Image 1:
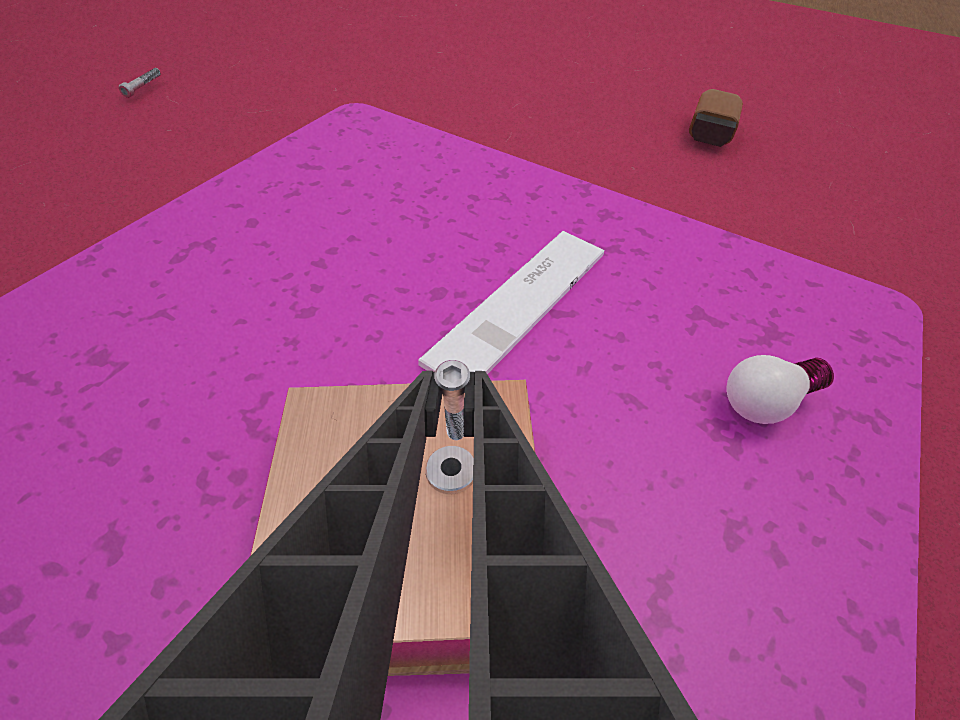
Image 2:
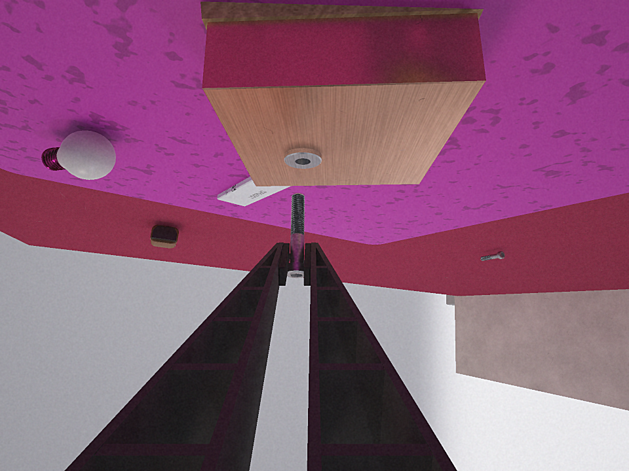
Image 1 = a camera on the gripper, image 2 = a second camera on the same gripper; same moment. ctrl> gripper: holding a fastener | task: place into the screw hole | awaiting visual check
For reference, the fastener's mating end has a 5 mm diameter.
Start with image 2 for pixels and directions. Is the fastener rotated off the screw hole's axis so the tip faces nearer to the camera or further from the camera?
Further
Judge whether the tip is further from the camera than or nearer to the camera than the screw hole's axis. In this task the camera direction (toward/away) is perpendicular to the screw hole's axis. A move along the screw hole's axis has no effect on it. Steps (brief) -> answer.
Image 2: tip at (298, 196), screw hole at (302, 161)
Image 1: tip at (456, 432), screw hole at (451, 466)
Let g be the gap along the axis, d the offset away from image 2's camera, and s the offset to the right in image 2
s ≈ -1.6 mm
In image 2 it looks 12.7 mm out along the axis: 0.91 g + 0.41 d = 12.7
In image 1 it looks 8.7 mm out along the axis: 0.51 g + 0.85 d + 0.11 s = 8.7
Solving: g = 12.7 mm, d = 2.8 mm
=> Further
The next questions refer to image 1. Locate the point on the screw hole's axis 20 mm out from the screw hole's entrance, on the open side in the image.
(448, 424)
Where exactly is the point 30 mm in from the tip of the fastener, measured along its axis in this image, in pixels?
(452, 374)
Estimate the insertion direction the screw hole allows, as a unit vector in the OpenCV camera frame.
[0.00, 0.68, 0.74]
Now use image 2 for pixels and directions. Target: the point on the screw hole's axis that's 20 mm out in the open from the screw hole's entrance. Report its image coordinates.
(302, 213)
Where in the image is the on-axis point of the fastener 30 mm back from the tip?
(296, 274)
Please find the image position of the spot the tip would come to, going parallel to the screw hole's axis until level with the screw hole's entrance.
(298, 164)
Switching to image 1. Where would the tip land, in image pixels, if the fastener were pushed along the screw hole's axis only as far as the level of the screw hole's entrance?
(457, 457)
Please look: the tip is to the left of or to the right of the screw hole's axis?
Right
